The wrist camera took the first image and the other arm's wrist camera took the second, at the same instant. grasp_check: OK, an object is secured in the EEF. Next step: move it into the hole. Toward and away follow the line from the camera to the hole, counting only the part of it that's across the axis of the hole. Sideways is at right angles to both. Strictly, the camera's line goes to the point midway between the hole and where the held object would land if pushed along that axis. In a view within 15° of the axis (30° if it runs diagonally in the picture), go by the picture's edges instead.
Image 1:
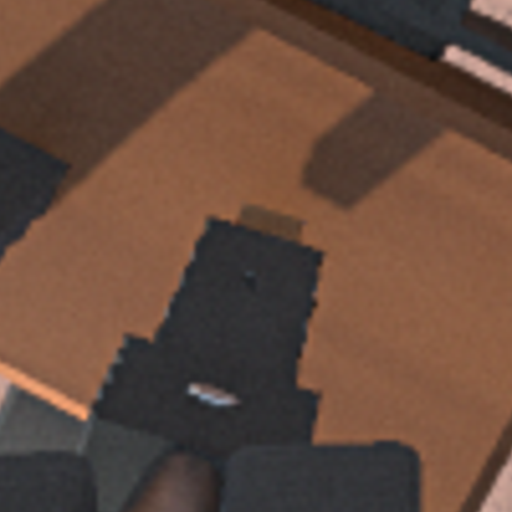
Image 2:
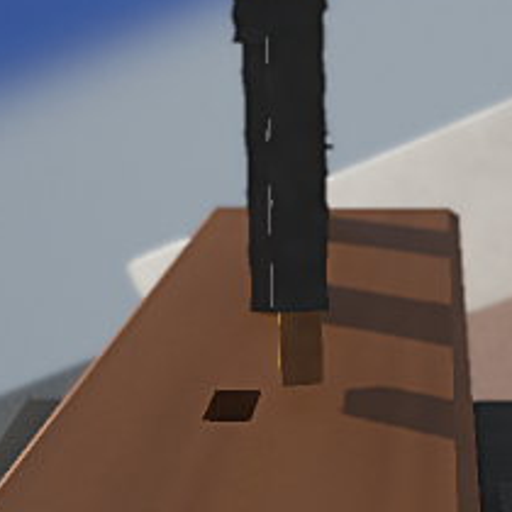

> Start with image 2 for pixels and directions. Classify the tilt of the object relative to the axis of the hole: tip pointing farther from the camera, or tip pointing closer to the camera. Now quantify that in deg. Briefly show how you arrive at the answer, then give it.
If it were straight, the object would be seen about 63° from end-on
It's seen about 61° from end-on
Its rear end leans 63 - 61 = 2° closer to the camera, so its tip points farther from the camera
=> 2 deg farther
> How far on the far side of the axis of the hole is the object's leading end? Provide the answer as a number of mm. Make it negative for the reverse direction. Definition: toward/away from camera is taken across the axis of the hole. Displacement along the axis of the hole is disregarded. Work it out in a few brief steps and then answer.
Image 2: tip at (300, 371), hole at (232, 405)
Image 1: tip at (267, 232), hole at (277, 307)
Let g be the gap along the axis, d the offset away from image 2's camera, and s the offset to the right in image 2
s ≈ 6.1 mm
In image 2 it looks 2.2 mm out along the axis: 0.88 g + 0.47 d - 0.02 s = 2.2
In image 1 it looks -3.0 mm across the axis (right is positive): -0.99 d - 0.11 s = -3.0
Solving: g = 1.4 mm, d = 2.4 mm
=> +2.4
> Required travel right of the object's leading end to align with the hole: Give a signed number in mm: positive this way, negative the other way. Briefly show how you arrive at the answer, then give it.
Tip at (300, 371), hole at (232, 405)
Gap along the axis ≈ 1.4 mm
Pushed straight in, it lands at (301, 386)
Its miss has a component of 69.3 px right
Scale that way ≈ 11.44 px/mm
Offset = 69.3 / 11.44 = 6.1 mm
=> -6.1
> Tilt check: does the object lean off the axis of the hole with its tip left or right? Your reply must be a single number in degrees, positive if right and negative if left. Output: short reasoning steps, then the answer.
Tip at (300, 371)
30 mm back along its center line: (293, 43)
If it were straight, that would be at (291, 41)
The difference has a component of 1.9 px right
At about 12.05 px/mm, that's 1.9 / 12.05 = 0.2 mm
Its rear end leans asin(0.2 / 30) = 0° that way
=> 0
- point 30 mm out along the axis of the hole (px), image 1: (215, 451)
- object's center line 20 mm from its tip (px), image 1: (240, 314)
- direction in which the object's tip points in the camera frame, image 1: [0.02, -0.09, 1.00]
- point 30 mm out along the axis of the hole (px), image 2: (217, 64)
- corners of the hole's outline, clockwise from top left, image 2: (215, 389), (262, 389), (250, 421), (201, 421)
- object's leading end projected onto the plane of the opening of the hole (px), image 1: (269, 227)
